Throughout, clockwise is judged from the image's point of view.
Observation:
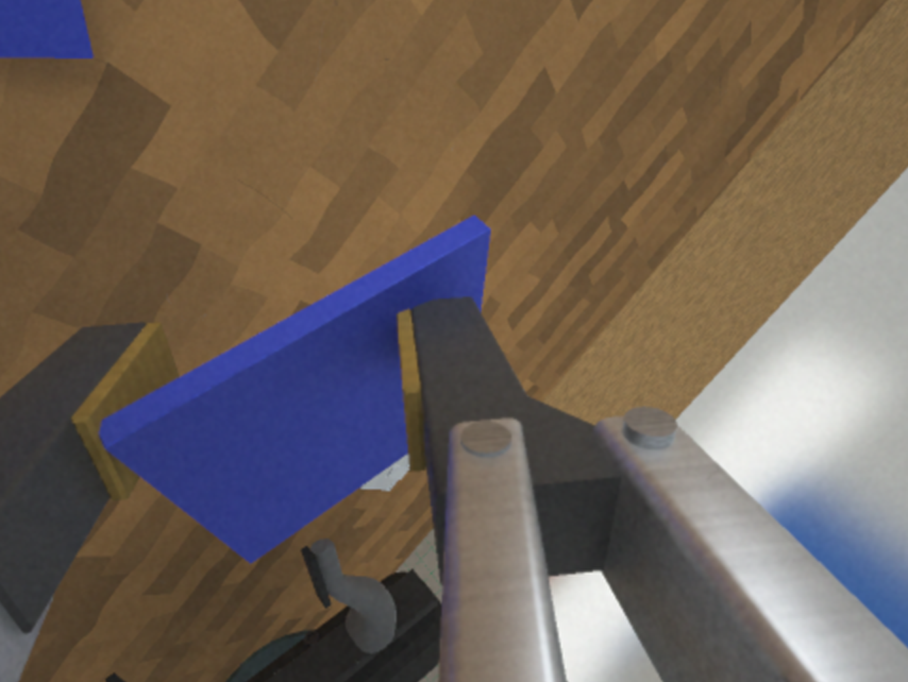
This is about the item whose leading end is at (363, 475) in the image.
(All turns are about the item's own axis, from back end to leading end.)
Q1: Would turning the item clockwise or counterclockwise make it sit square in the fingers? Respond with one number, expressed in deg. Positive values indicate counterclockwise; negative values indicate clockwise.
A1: -31.7

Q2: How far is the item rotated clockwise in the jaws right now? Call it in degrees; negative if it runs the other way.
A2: -31.7
